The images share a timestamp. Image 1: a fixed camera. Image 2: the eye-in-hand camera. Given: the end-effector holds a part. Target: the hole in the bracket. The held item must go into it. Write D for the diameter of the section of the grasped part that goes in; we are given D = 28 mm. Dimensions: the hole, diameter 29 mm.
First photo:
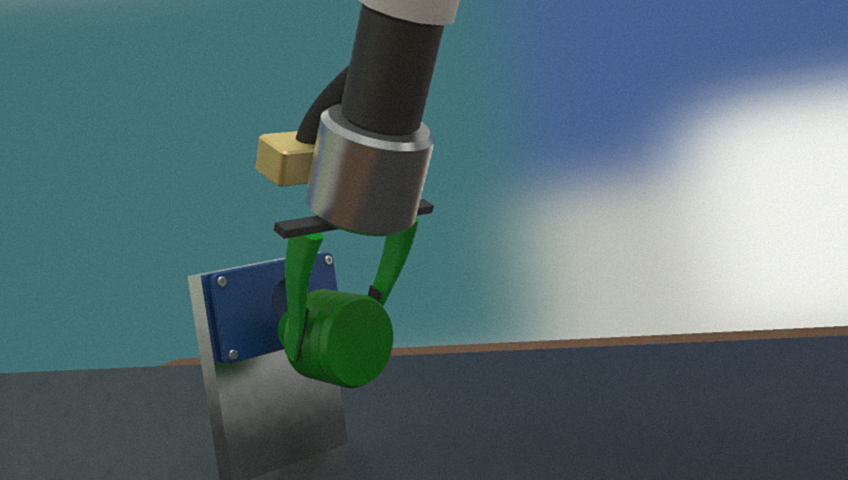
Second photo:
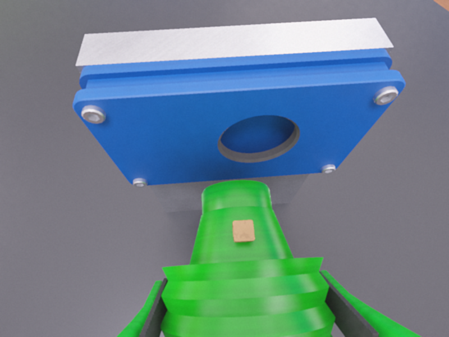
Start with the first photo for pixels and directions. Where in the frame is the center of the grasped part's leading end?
[294, 328]
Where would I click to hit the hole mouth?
[290, 300]
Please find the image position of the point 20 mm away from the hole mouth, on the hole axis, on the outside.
[309, 299]
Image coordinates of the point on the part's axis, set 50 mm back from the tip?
[342, 338]
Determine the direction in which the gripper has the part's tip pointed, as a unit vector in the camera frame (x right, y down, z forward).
[-0.69, -0.06, 0.72]
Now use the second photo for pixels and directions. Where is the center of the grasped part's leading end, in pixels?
[235, 190]
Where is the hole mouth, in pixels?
[258, 142]
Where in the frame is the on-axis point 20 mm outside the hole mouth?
[267, 190]
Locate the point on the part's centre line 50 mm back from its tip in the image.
[246, 331]
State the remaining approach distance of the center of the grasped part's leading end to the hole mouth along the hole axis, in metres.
0.012 m
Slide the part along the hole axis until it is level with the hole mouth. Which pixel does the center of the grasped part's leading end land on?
[232, 166]
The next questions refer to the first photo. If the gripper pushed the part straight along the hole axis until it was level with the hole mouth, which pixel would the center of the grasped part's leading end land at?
[283, 328]
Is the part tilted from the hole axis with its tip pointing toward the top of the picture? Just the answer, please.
yes
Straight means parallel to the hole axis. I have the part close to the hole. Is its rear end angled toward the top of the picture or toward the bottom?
Bottom
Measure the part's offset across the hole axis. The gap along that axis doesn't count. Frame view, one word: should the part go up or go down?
up
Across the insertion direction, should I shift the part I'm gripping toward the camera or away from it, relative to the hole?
I should shift it away from the camera.
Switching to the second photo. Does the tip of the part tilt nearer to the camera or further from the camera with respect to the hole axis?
nearer
